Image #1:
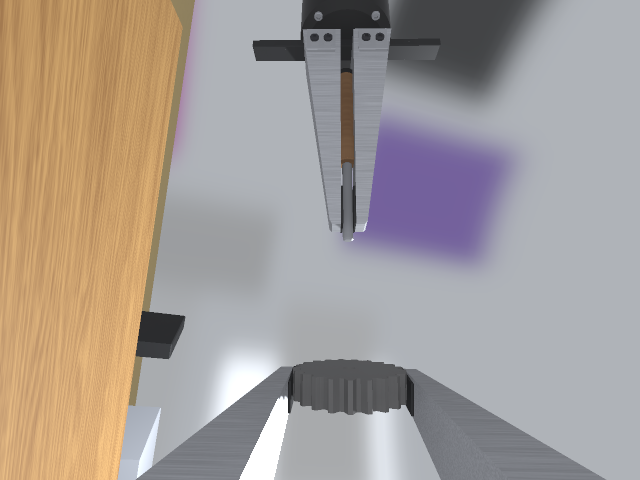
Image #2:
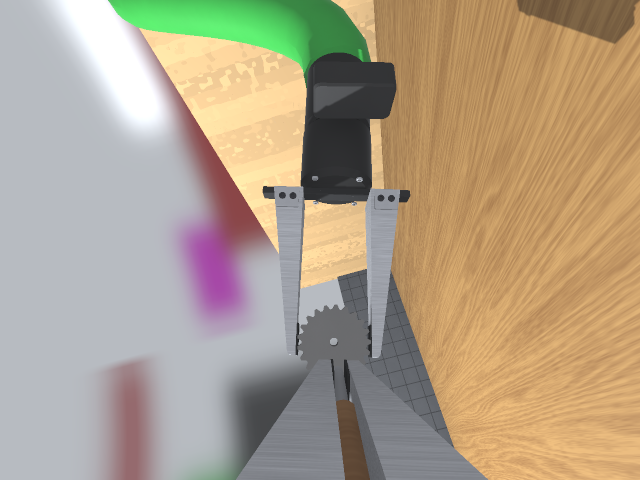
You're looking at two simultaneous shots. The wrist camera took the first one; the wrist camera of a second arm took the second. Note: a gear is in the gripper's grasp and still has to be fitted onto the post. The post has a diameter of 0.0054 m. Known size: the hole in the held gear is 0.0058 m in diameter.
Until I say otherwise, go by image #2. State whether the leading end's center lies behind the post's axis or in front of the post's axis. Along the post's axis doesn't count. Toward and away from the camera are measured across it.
Behind

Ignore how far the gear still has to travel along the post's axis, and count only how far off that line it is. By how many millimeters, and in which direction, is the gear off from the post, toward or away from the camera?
1.3 mm away from the camera

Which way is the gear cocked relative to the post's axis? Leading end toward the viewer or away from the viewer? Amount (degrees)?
10° toward

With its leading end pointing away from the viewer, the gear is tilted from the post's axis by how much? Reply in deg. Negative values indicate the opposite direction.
-10

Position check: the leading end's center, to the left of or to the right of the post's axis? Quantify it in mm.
0.1 mm right

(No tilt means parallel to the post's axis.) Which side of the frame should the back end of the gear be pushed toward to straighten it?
Right

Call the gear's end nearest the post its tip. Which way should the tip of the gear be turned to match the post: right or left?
Left

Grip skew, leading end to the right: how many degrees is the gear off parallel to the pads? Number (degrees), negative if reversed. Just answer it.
0
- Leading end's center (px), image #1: x=348, y=368
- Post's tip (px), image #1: x=348, y=240
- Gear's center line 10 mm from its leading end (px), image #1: x=349, y=391
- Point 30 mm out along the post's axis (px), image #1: x=348, y=298
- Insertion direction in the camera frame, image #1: [0.02, -0.93, 0.36]
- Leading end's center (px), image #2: x=334, y=342
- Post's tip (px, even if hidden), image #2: x=337, y=371
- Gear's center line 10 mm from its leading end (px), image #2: x=333, y=341
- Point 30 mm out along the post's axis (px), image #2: x=335, y=353
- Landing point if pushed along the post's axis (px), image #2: x=338, y=373
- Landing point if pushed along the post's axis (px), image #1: x=347, y=241
